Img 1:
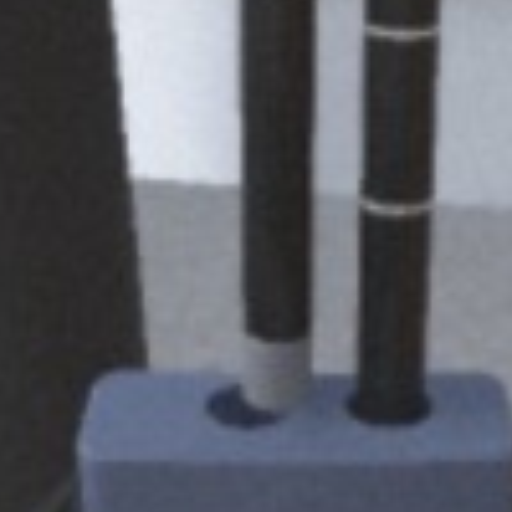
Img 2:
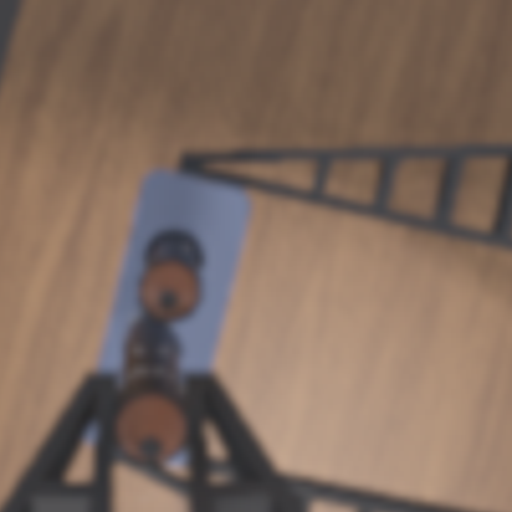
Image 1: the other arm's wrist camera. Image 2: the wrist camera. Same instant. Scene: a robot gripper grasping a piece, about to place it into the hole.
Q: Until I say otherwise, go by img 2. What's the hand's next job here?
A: Shift the piece 4.0 mm toward the bottom of the picture. Then guide it straight in.
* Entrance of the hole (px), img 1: [249, 405]
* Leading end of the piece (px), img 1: [278, 398]
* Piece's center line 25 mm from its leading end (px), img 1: [277, 227]
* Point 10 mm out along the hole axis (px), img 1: [247, 339]
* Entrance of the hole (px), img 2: [151, 350]
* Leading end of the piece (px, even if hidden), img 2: [150, 331]
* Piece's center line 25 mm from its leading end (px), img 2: [150, 348]
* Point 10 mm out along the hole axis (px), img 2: [150, 358]
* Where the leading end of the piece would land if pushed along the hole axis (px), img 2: [150, 330]
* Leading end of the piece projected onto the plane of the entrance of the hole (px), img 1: [278, 401]
